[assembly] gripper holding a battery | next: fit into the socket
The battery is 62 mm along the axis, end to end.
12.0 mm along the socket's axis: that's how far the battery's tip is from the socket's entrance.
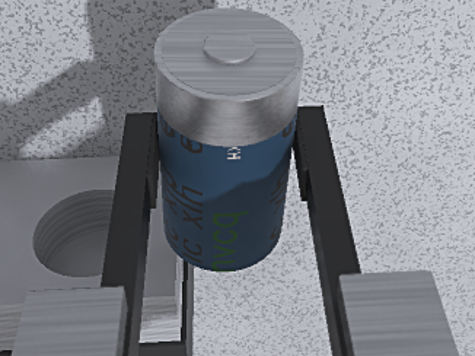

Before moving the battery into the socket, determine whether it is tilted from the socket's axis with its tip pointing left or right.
Left
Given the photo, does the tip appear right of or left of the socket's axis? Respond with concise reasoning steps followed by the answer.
Tip at (223, 222), socket at (92, 230)
Gap along the axis ≈ 12.0 mm
Pushed straight in, it lands at (224, 250)
Its miss has a component of 128.2 px right
Scale that way ≈ 3.45 px/mm
Offset = 128.2 / 3.45 = 37.2 mm
So: Right
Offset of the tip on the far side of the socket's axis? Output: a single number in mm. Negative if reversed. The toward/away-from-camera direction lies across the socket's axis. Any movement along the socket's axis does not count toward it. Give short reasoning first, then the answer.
Tip at (223, 222), socket at (92, 230)
Gap along the axis ≈ 12.0 mm
Pushed straight in, it lands at (224, 250)
Its miss has a component of 41.9 px closer to the camera
Scale that way ≈ 2.57 px/mm
Offset = 41.9 / 2.57 = 16.3 mm
So: -16.3
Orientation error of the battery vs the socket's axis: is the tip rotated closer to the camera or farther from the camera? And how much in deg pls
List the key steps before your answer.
Tip at (223, 222)
50 mm back along its center line: (228, 87)
If it were straight, that would be at (216, 74)
The difference has a component of 12.9 px closer to the camera
At about 2.55 px/mm, that's 12.9 / 2.55 = 5.1 mm
Its back end leans asin(5.1 / 50) = 6° that way, so its tip points farther from the camera
So: 6° farther
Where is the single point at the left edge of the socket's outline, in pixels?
(32, 240)
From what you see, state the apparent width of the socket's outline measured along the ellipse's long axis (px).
120
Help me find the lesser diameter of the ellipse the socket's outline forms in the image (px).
84
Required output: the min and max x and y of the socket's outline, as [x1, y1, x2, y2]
[32, 189, 150, 277]
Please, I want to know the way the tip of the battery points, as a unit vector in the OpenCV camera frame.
[-0.06, 0.75, 0.66]
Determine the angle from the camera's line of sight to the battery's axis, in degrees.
38
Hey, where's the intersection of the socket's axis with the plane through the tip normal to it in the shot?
(86, 201)
